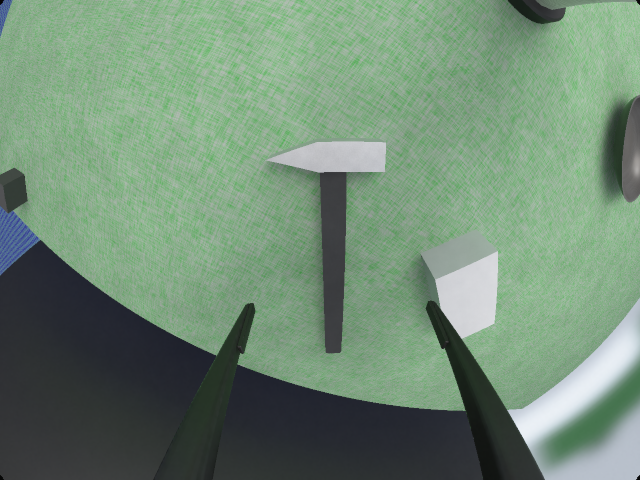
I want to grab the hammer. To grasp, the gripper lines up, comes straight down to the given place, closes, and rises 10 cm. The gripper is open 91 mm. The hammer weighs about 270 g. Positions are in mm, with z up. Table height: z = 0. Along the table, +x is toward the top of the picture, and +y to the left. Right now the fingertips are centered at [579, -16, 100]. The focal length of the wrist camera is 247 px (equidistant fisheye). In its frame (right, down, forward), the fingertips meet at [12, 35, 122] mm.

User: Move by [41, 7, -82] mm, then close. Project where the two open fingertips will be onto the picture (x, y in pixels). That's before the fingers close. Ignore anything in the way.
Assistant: [265, 182] and [390, 182]

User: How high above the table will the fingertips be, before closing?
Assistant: 18 mm

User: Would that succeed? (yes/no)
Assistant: no
